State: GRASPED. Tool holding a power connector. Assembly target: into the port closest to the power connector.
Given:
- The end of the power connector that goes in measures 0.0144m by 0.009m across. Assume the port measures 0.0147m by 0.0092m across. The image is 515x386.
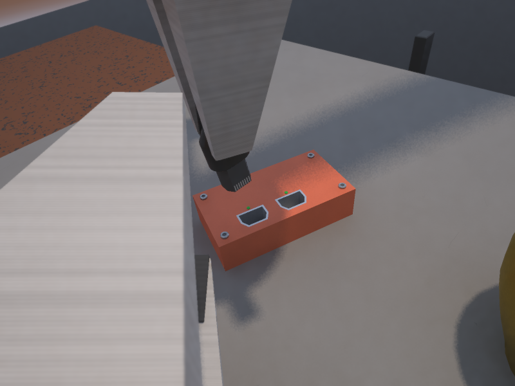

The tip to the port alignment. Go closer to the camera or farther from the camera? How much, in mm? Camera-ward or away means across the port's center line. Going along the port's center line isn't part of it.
1 mm farther
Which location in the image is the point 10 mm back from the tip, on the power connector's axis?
(233, 167)
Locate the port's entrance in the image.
(253, 216)
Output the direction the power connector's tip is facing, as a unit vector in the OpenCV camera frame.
[0.22, 0.69, 0.69]
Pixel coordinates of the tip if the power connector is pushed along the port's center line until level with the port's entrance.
(245, 219)
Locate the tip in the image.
(238, 182)
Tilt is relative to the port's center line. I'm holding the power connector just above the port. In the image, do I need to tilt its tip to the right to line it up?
No
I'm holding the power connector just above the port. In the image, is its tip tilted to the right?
Yes
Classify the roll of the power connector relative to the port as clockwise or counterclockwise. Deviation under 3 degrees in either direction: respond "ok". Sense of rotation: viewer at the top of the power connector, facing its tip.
counterclockwise
